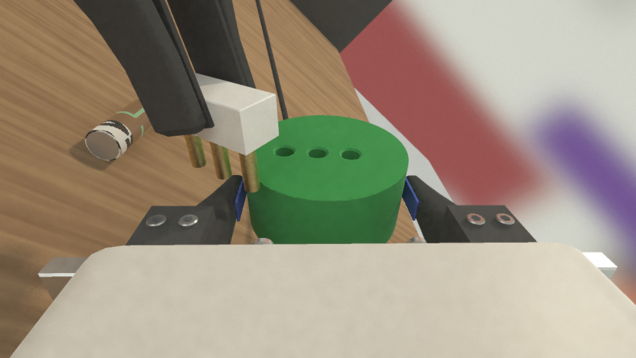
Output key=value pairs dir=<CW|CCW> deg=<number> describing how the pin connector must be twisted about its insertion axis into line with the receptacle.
dir=CCW deg=30.7
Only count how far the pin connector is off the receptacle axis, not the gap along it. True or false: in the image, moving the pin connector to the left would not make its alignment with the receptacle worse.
False
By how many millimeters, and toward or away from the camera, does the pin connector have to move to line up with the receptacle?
12.1 mm away from the camera.
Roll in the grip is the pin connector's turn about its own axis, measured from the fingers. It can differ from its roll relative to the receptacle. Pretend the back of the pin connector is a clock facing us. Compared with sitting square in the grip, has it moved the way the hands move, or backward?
It has moved the way the hands move, 10.1°.
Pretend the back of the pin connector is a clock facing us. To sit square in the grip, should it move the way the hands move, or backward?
It should move backward, 10.1°.
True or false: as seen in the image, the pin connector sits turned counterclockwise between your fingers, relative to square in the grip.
False
